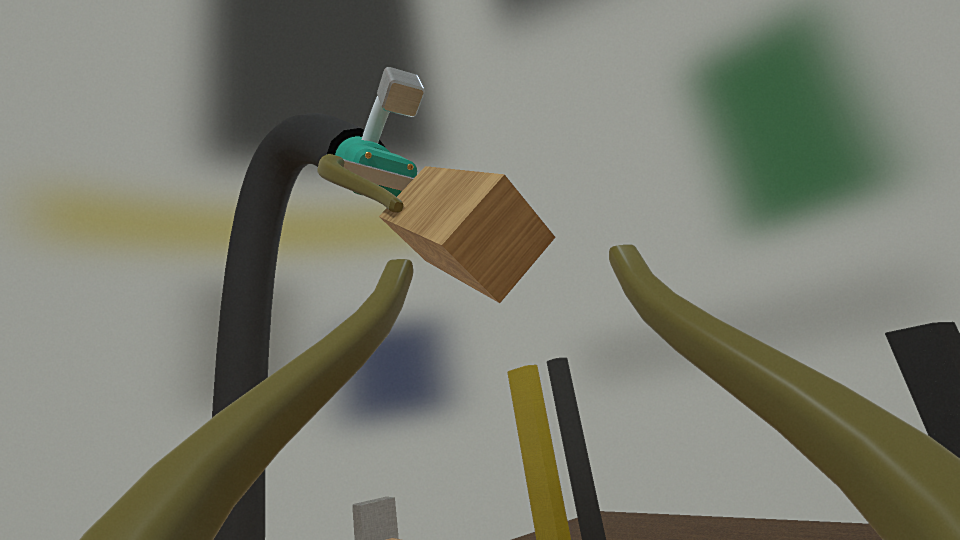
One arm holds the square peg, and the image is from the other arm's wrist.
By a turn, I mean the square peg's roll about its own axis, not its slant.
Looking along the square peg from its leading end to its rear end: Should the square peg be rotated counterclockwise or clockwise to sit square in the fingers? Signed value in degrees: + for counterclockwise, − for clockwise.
31
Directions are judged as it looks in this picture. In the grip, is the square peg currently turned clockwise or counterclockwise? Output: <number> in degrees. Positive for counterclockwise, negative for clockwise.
-31
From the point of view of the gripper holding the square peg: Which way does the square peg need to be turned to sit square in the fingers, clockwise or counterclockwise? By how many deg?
31° clockwise
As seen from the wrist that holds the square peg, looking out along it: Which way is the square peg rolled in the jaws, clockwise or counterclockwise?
counterclockwise
